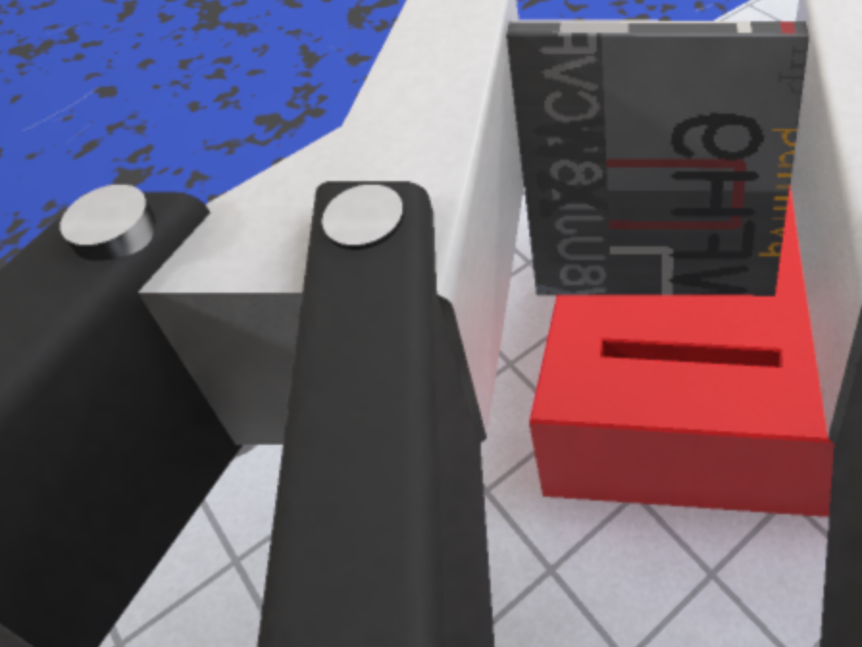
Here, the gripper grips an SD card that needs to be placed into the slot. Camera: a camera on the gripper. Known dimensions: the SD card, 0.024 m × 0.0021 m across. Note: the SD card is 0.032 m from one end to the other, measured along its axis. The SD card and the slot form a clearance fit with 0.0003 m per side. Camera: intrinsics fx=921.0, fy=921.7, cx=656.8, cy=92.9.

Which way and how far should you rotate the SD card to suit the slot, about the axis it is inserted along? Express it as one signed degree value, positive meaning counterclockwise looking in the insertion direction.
-4.9°

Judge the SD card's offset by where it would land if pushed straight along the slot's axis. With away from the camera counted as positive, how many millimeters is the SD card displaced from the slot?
-16 mm

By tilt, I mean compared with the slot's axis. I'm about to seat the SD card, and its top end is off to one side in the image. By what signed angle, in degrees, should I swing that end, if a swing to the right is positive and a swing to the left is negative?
-1.6°

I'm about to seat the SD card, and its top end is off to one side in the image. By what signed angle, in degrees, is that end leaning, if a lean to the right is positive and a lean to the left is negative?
1.6°

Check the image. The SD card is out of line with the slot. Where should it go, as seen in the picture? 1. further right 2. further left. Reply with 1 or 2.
1
